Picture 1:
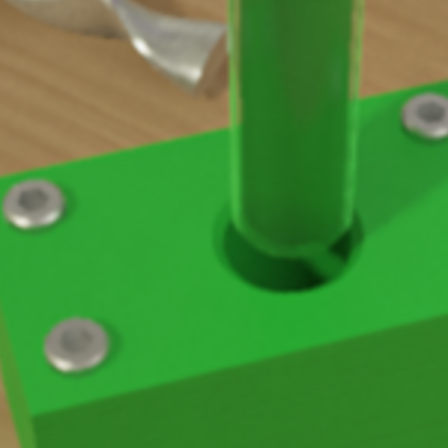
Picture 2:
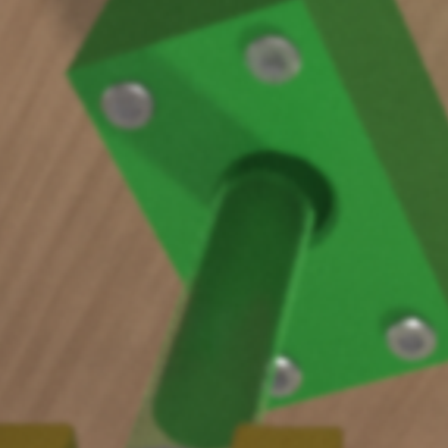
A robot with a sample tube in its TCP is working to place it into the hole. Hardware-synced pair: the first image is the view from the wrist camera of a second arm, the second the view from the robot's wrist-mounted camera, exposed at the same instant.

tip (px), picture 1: (292, 216)
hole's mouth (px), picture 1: (287, 235)
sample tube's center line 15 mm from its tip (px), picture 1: (294, 105)
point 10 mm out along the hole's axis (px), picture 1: (289, 164)
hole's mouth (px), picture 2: (276, 203)
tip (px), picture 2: (264, 208)
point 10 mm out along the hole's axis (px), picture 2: (260, 257)
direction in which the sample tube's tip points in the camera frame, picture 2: [0.03, -0.43, 0.90]
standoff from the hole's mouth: 2 mm
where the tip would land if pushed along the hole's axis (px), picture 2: (267, 200)
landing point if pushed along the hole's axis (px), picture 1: (291, 226)
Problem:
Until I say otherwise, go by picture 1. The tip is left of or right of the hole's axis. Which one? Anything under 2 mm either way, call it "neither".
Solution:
neither
